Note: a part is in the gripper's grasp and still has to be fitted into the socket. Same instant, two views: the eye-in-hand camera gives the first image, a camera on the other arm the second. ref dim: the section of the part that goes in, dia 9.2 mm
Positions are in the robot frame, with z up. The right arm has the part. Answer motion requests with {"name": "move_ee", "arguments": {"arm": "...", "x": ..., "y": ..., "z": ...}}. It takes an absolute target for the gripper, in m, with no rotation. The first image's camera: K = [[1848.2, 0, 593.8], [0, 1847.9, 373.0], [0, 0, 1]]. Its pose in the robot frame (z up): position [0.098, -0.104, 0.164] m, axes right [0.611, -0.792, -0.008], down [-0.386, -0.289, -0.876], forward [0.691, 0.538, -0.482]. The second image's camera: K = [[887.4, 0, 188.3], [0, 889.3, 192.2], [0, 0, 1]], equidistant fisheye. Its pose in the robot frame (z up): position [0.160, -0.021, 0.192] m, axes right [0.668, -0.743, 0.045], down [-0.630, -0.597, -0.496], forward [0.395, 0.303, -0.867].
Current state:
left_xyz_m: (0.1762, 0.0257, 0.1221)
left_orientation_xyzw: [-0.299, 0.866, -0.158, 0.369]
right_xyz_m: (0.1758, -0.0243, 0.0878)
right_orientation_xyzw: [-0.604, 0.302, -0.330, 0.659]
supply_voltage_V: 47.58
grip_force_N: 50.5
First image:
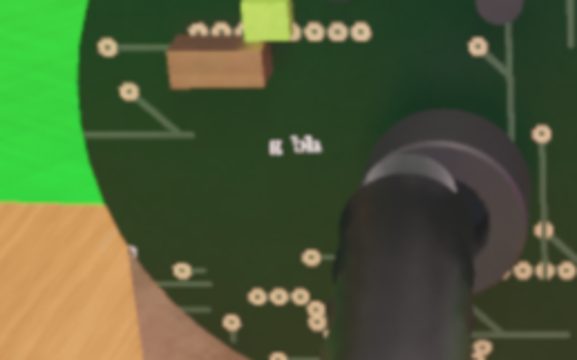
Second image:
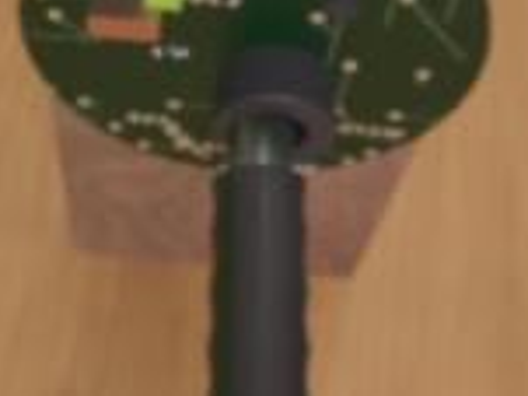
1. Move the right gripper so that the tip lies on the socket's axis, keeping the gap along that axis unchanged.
{"name": "move_ee", "arguments": {"arm": "right", "x": 0.1773, "y": -0.0263, "z": 0.0833}}

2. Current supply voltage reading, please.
47.58 V
